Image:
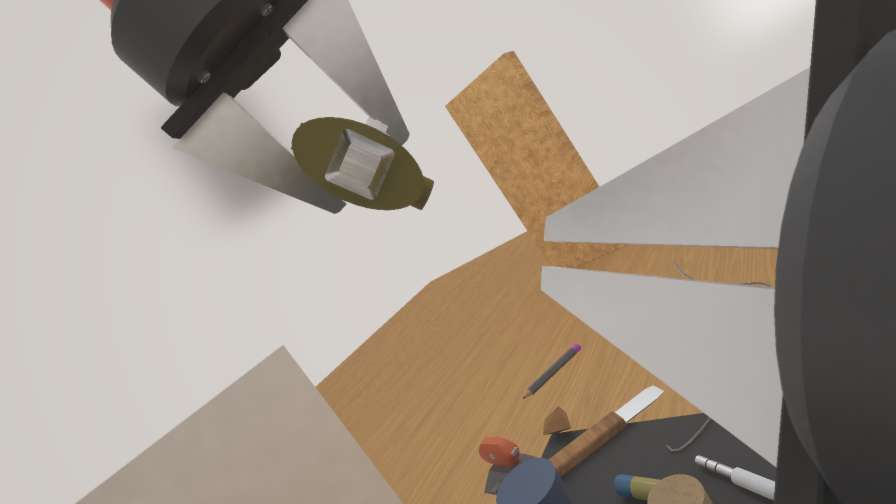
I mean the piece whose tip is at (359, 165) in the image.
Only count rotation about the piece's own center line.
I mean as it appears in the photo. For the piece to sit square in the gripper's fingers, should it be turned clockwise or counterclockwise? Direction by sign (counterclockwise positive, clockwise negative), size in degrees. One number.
-20
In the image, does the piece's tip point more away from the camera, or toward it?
toward
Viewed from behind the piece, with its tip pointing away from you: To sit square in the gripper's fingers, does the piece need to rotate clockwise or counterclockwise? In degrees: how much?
counterclockwise, 20°
